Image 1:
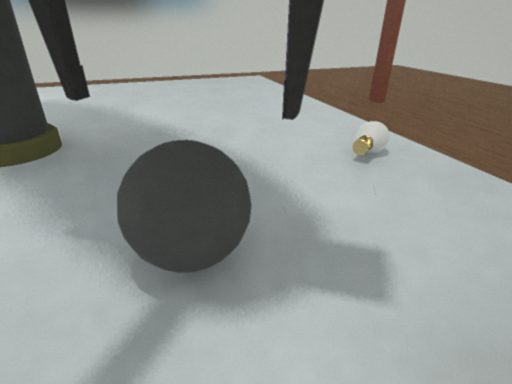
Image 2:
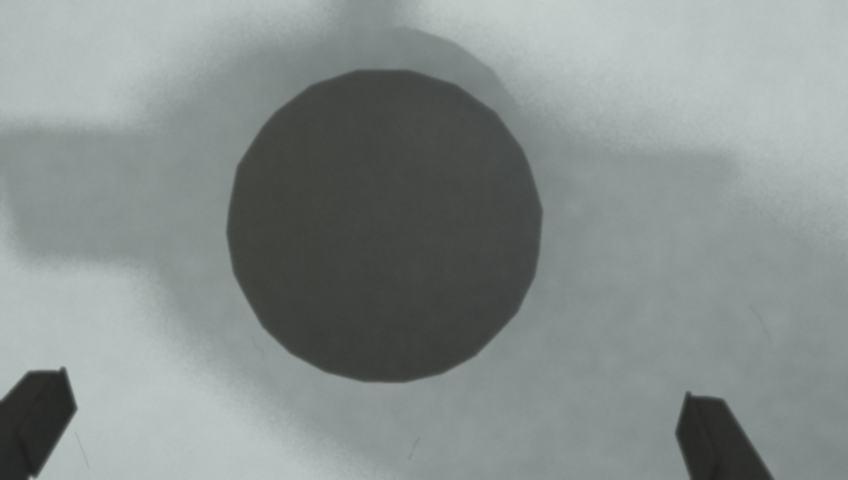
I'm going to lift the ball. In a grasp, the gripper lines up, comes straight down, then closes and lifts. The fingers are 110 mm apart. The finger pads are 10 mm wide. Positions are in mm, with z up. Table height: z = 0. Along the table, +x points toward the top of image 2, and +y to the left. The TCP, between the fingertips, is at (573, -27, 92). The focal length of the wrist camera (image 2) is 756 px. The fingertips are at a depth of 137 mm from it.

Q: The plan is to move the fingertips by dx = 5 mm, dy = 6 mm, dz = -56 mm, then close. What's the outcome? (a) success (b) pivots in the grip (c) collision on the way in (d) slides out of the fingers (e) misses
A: a

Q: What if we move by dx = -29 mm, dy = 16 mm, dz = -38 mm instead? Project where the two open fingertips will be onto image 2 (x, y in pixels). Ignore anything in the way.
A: (101, 368) and (550, 386)
